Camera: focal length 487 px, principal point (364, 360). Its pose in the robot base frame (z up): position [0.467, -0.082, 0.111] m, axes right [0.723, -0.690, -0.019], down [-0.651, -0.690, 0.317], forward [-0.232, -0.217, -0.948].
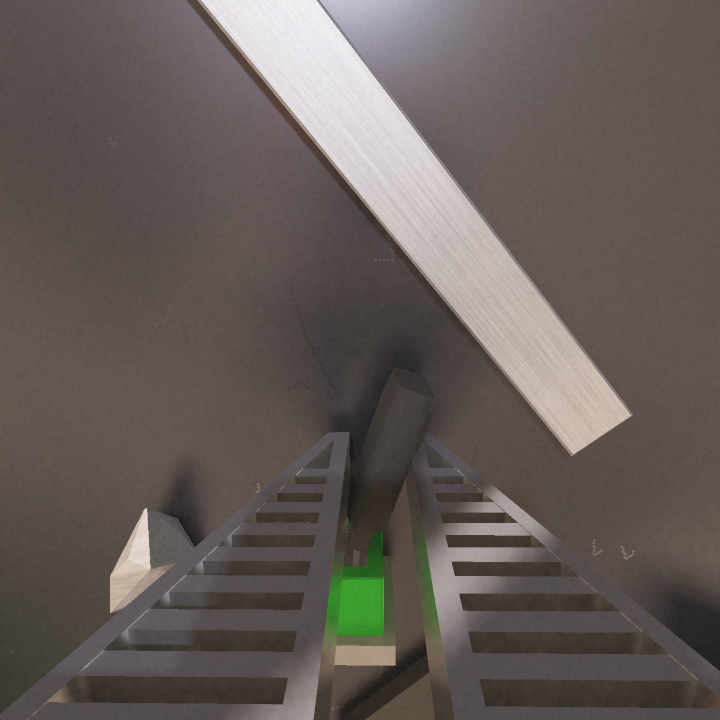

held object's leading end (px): (357, 530)
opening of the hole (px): (356, 541)
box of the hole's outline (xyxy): [343, 520, 368, 566]
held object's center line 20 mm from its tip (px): (384, 456)
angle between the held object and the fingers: 92.4 deg
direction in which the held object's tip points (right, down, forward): [-0.32, 0.92, 0.22]
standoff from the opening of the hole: 3.1 mm
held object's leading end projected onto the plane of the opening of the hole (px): (357, 541)
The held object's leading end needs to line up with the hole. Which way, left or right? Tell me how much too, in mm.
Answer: 0.1 mm left
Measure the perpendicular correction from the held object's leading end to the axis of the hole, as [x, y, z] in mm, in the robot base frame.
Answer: [-0.1, 0.1, 0.1]
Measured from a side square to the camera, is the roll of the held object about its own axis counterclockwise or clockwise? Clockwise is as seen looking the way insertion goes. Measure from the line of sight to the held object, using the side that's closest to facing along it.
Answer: counterclockwise
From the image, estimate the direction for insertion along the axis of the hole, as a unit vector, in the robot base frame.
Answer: [-0.68, -0.73, 0.00]
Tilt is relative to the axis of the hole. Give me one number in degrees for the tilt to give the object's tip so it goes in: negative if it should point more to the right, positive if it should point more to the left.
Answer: -19.3°
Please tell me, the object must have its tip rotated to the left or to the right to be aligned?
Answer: To the right.
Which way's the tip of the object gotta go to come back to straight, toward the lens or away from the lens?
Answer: Away
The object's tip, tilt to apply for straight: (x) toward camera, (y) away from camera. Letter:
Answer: y
